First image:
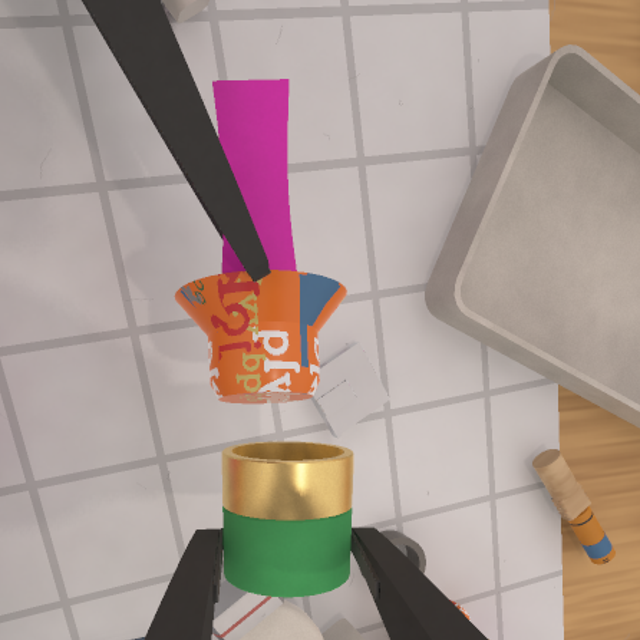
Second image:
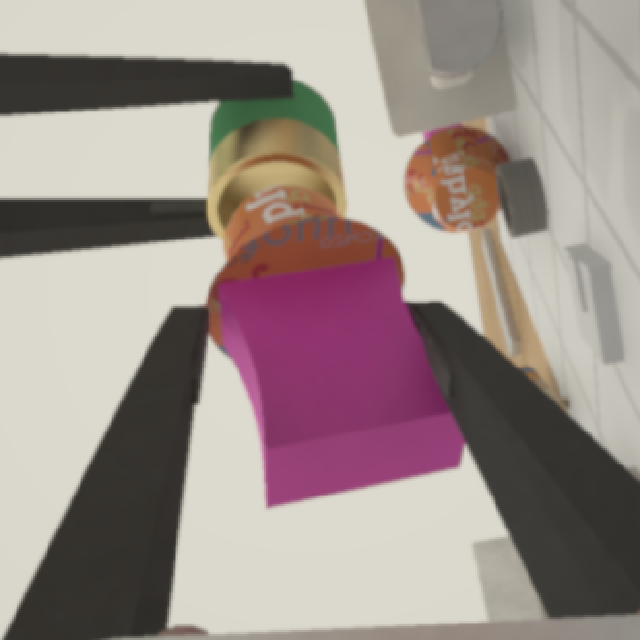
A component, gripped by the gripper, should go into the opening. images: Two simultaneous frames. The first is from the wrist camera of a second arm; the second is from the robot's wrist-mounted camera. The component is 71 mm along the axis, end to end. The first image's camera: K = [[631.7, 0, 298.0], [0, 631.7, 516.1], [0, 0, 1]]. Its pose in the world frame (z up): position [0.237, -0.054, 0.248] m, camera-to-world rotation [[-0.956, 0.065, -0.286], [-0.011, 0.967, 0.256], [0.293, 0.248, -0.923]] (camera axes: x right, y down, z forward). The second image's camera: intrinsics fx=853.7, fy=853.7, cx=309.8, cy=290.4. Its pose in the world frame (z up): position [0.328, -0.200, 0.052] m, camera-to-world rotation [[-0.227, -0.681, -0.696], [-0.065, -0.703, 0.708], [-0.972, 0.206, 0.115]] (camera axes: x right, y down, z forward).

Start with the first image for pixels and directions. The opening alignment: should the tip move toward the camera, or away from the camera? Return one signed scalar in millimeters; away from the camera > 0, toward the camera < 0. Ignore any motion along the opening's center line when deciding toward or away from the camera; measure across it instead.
+0.1

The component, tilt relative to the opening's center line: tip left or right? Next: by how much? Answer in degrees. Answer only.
Right, 3 deg

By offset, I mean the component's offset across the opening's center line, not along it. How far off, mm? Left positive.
6.1 mm

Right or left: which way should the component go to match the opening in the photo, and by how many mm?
Right, 6.1 mm

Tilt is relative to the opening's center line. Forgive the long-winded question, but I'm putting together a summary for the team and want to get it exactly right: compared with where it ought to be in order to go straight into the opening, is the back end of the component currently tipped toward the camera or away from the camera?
Away

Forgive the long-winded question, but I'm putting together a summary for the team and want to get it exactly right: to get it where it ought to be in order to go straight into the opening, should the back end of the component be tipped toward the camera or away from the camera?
Toward
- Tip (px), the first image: (265, 398)
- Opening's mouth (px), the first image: (287, 450)
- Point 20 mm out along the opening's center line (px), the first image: (288, 376)
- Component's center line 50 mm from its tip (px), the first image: (257, 207)
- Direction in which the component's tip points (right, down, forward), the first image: [0.04, 1.00, 0.07]
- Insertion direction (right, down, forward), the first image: [-0.01, 0.97, 0.26]
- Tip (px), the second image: (279, 228)
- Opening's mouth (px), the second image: (277, 210)
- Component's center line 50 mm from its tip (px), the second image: (336, 377)
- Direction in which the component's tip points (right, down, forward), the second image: [-0.26, -0.65, 0.71]
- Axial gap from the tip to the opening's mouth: 14.3 mm
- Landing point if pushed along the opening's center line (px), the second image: (277, 192)
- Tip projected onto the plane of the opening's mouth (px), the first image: (265, 450)
